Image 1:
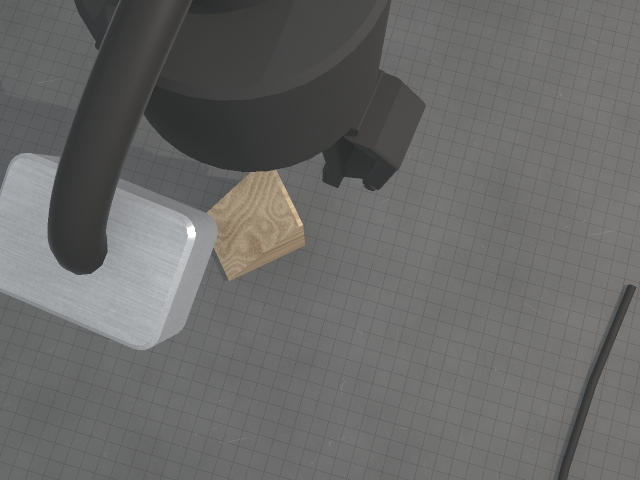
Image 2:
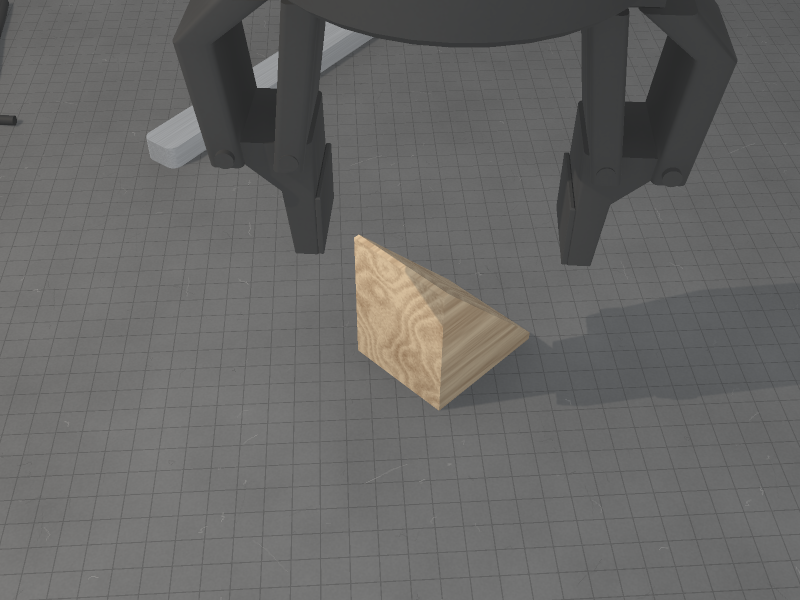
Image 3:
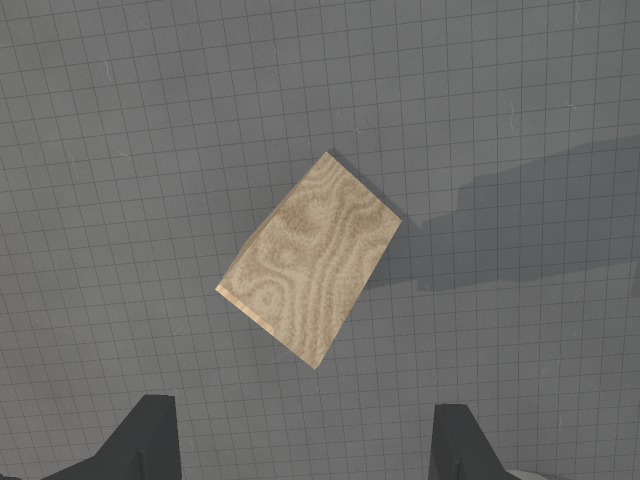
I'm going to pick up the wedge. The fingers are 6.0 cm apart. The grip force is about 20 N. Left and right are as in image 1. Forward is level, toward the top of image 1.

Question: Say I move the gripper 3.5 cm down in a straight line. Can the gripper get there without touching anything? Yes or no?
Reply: Yes
